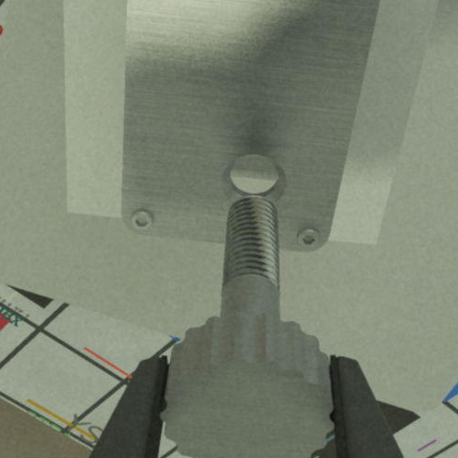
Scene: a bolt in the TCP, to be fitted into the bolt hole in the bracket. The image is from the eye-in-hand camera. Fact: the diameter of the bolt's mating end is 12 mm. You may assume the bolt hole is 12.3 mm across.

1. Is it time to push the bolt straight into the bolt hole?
Yes. It's lined up and straight, so guide it straight in.

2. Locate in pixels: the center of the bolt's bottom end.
[252, 214]

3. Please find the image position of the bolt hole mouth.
[253, 182]

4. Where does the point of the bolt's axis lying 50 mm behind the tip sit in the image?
[248, 376]

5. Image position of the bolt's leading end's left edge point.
[228, 213]

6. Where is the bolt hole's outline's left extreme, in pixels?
[229, 181]

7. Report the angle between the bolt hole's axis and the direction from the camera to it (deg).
32°

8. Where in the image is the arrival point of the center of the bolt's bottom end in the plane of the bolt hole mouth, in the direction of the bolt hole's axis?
[253, 183]

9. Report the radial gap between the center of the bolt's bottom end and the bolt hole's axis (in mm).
0.1 mm
